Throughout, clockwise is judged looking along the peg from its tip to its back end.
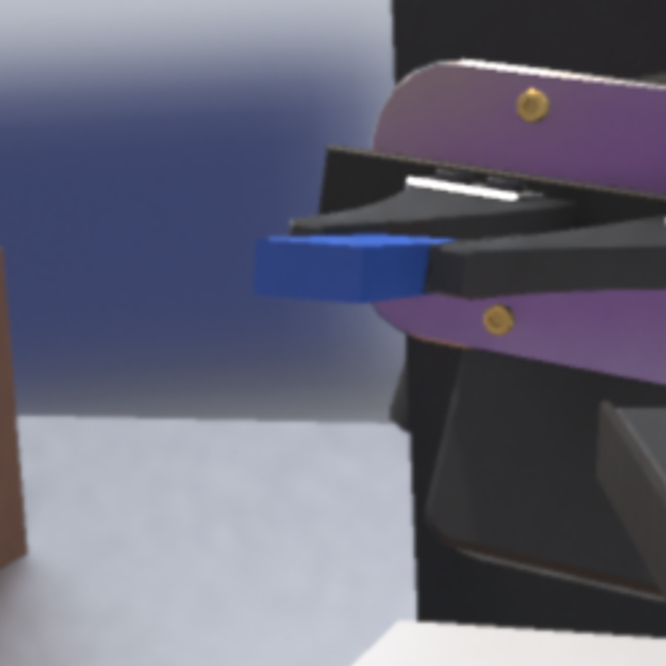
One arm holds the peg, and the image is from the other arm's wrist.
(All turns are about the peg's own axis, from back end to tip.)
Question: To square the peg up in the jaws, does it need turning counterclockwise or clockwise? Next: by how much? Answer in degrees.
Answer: clockwise, 5.6°
